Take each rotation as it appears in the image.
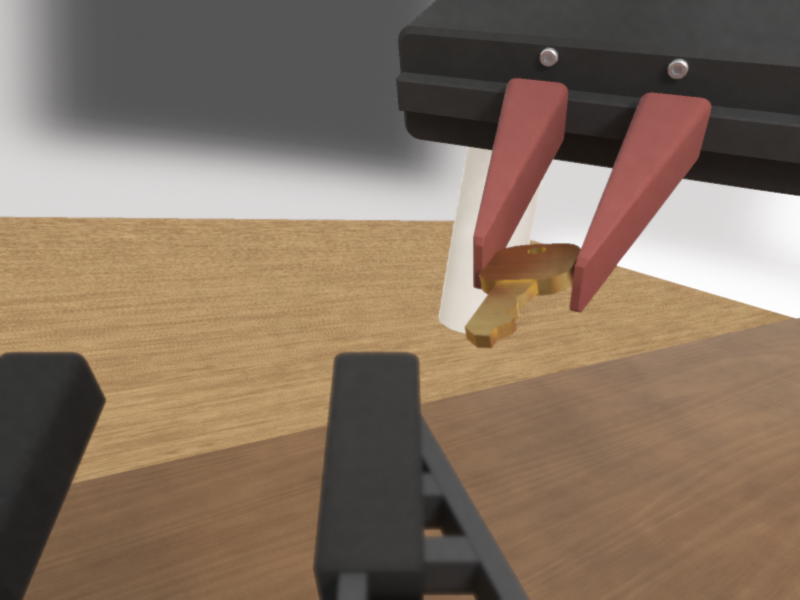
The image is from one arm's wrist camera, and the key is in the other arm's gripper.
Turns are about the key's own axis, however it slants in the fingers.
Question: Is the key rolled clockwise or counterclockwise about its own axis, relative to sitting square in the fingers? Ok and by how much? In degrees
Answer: Counterclockwise, 15°
